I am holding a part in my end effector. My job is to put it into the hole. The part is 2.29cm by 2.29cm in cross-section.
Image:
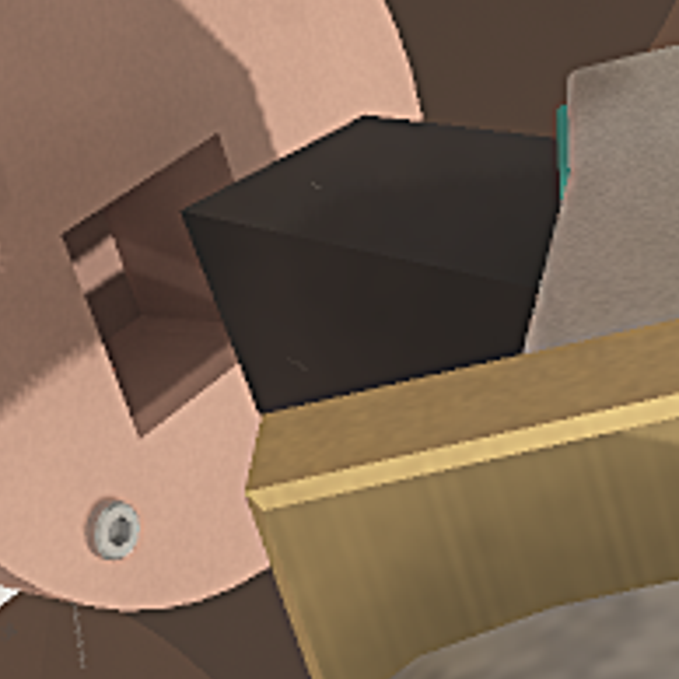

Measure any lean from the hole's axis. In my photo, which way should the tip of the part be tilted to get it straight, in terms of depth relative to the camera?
Toward the camera
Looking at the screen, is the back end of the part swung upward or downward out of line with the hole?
downward
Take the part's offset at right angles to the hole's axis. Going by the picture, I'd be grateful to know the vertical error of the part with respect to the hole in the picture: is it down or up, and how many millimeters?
Up, 3.0 mm
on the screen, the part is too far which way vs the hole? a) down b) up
b
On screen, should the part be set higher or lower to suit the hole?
lower
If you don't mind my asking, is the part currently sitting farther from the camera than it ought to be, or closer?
farther
